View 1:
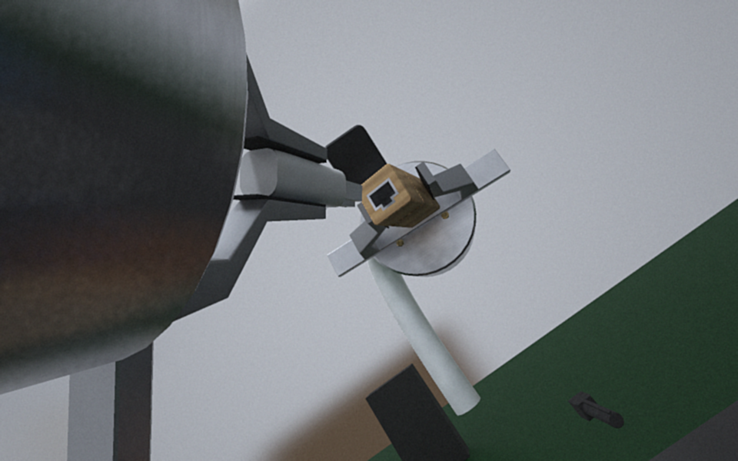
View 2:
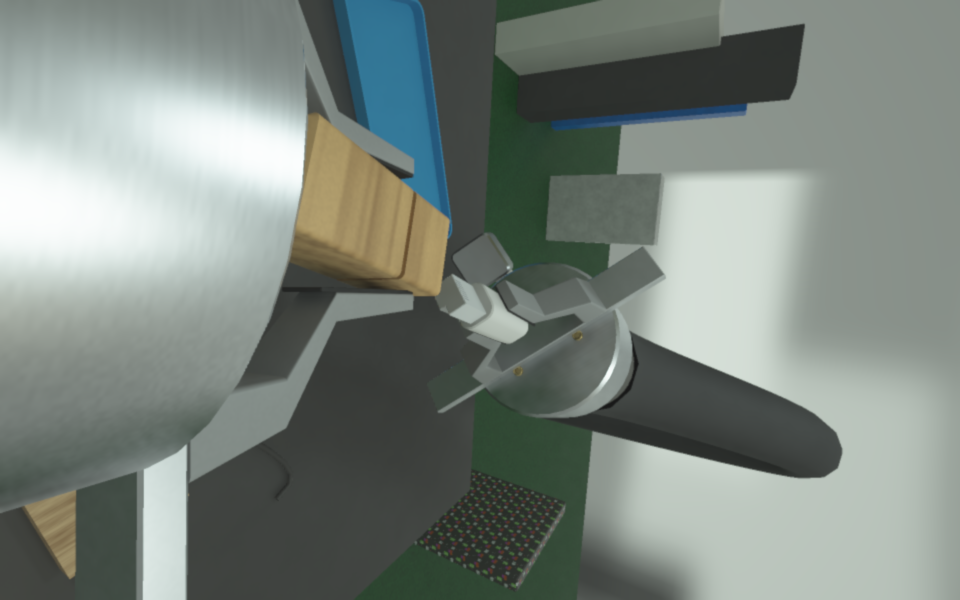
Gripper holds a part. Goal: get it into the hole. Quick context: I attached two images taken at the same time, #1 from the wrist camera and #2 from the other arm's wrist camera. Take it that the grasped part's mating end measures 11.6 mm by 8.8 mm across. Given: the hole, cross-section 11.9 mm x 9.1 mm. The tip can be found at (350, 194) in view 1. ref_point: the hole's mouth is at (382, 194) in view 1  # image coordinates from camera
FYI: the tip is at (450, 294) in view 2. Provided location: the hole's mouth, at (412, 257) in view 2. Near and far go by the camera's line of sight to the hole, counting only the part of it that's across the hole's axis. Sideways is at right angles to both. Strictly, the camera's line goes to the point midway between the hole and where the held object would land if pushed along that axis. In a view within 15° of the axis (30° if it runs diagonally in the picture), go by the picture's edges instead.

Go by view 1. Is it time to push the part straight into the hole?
No. Twist the part 33.8 degrees counterclockwise, as seen from its tail end. Move the part 3.1 mm up in the image and 4.0 mm towards the camera. Then guide it straight in.
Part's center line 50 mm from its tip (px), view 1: (258, 173)
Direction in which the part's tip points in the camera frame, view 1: [0.47, 0.02, 0.88]
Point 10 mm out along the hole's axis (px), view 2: (431, 268)
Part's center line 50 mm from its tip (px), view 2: (510, 324)
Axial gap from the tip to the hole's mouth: 20.9 mm
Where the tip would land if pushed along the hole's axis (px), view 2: (412, 274)
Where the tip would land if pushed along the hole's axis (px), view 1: (373, 199)
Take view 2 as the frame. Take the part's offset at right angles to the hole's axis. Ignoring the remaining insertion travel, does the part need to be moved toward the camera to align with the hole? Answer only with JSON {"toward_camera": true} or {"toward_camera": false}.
{"toward_camera": false}
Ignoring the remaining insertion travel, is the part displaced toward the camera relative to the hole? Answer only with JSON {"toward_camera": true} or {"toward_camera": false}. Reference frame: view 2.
{"toward_camera": true}
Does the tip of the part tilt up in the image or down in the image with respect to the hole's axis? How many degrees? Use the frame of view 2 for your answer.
0.0 degrees
